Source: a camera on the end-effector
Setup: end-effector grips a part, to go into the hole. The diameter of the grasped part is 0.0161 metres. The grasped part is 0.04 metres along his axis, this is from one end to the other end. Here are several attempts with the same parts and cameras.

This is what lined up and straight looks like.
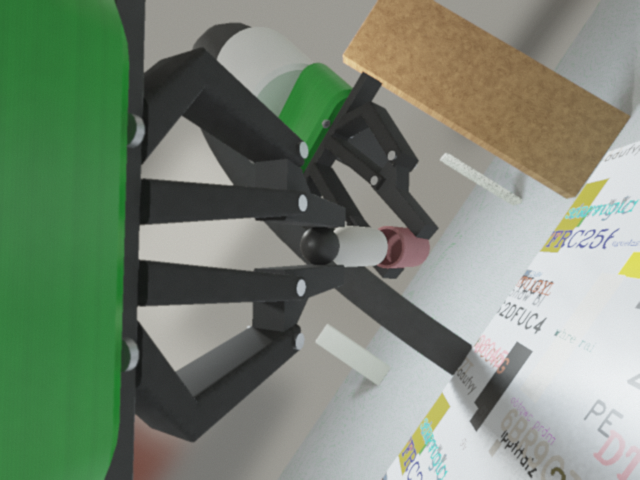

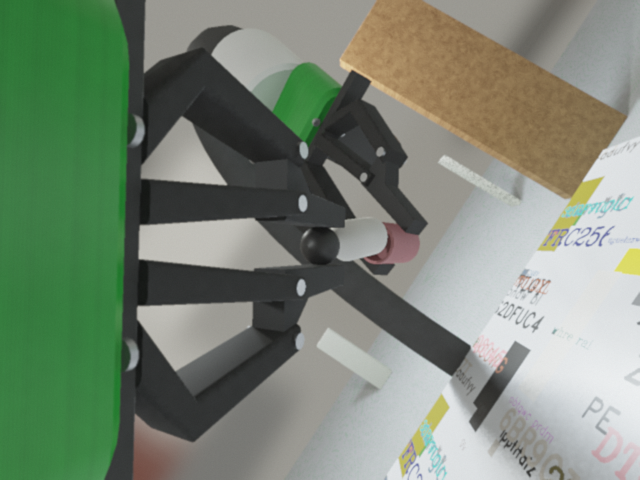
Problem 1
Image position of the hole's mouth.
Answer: (375, 242)

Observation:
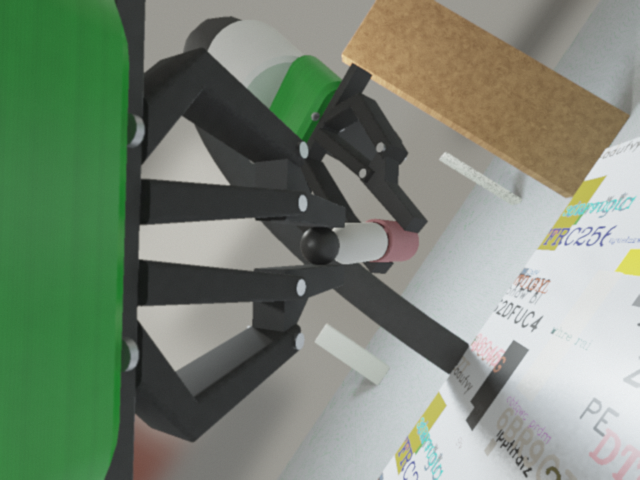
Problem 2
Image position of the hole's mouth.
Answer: (373, 240)

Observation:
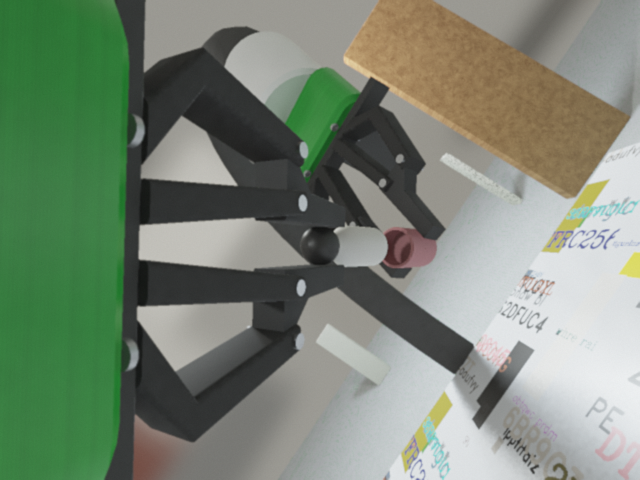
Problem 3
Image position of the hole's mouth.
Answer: (394, 247)

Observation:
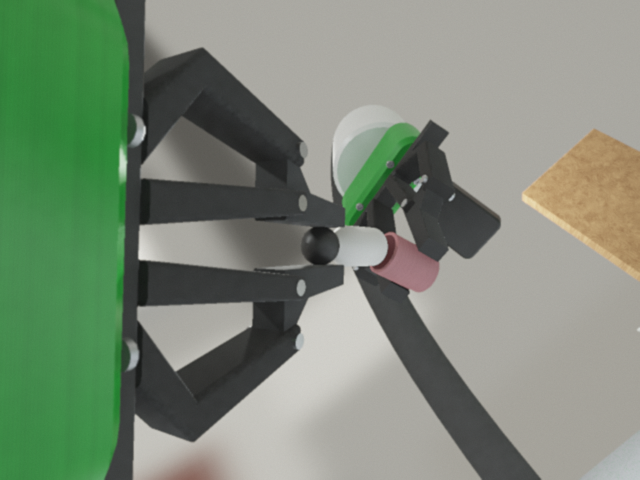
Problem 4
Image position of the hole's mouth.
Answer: (382, 252)

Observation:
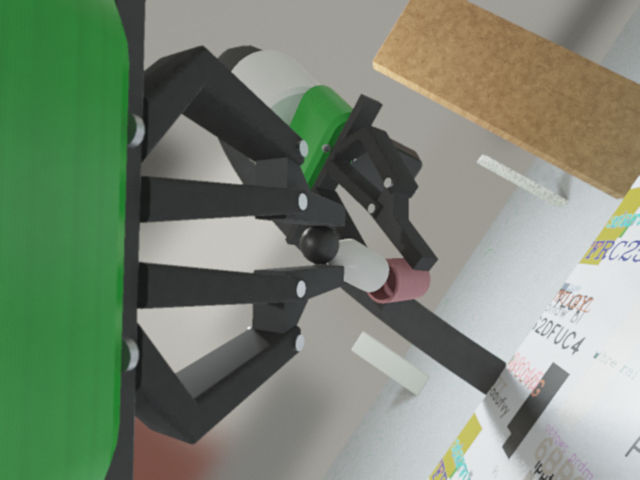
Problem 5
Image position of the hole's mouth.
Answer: (380, 280)

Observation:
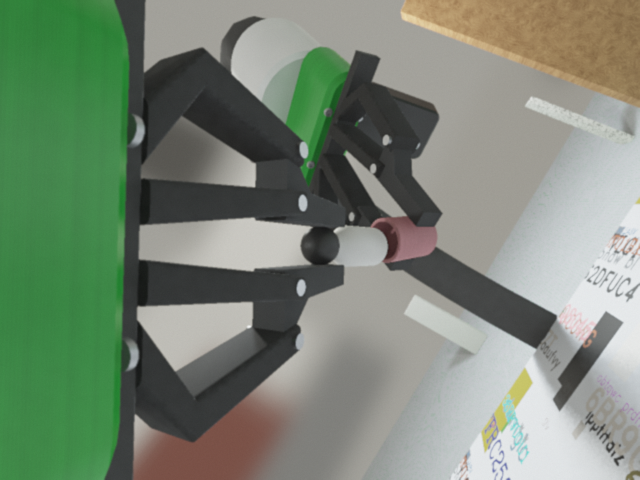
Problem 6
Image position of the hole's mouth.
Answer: (383, 240)
